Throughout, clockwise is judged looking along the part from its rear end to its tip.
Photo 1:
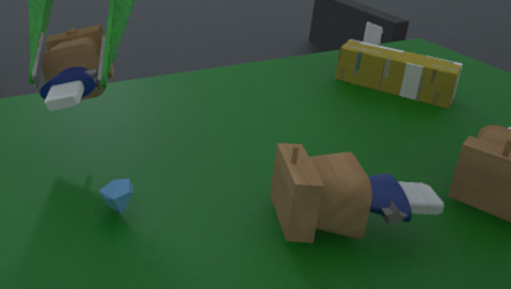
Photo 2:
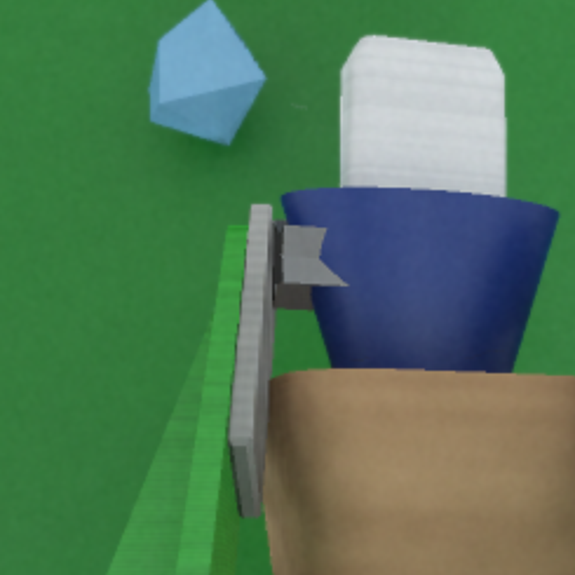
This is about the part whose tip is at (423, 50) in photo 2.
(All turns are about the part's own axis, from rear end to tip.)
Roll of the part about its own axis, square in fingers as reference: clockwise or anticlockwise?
clockwise
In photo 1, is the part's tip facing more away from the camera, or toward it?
toward
